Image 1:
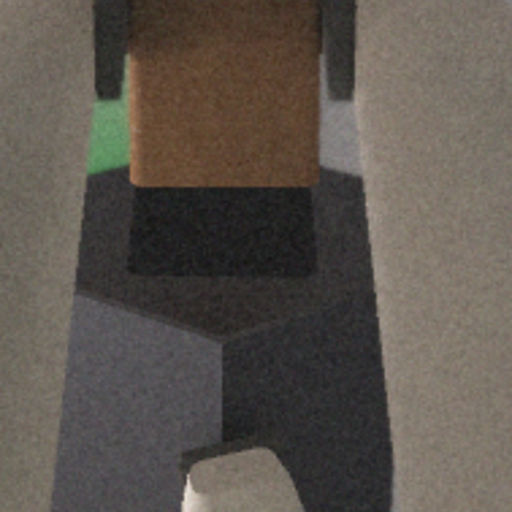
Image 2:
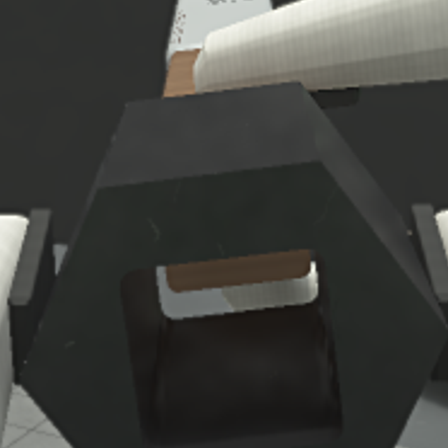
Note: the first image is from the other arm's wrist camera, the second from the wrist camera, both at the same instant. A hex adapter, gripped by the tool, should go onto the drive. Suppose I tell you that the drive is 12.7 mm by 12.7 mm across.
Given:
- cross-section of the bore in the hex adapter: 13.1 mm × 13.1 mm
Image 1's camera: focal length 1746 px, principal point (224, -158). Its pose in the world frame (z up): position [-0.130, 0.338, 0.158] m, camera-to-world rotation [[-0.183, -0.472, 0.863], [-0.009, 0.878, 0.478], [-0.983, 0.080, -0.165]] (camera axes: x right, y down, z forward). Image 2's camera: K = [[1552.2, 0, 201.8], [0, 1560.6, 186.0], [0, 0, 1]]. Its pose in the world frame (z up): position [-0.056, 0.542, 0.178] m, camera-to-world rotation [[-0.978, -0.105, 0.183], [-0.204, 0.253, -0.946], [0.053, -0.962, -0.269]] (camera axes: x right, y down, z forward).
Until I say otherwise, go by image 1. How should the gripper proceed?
It's lined up and straight, so slide it straight on.
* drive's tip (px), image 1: (224, 142)
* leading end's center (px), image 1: (222, 227)
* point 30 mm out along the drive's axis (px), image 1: (224, 501)
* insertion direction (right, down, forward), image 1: [0.00, -0.95, -0.30]
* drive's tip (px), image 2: (231, 215)
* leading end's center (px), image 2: (231, 235)
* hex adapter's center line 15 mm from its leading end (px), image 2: (232, 290)
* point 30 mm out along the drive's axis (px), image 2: (233, 331)
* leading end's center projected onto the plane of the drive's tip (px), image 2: (231, 213)
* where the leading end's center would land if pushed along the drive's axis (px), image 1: (222, 142)
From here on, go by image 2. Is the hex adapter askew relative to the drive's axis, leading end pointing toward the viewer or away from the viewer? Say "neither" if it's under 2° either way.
neither
